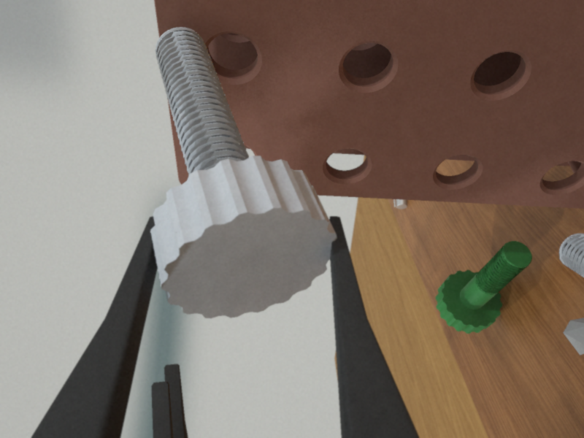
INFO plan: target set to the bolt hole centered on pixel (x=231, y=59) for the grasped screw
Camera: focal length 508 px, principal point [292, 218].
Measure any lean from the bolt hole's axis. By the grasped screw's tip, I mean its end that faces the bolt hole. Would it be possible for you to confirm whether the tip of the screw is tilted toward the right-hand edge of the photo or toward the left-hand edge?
It is tilted toward the left-hand edge.
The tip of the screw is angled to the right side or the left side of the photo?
It is angled to the left side.
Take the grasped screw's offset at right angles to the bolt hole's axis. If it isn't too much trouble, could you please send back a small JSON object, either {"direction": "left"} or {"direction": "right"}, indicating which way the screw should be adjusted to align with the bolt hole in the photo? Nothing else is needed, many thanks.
{"direction": "right"}
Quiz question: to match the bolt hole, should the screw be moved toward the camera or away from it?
Away from it
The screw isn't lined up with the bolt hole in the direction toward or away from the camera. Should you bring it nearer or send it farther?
Farther
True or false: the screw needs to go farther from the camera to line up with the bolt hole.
True
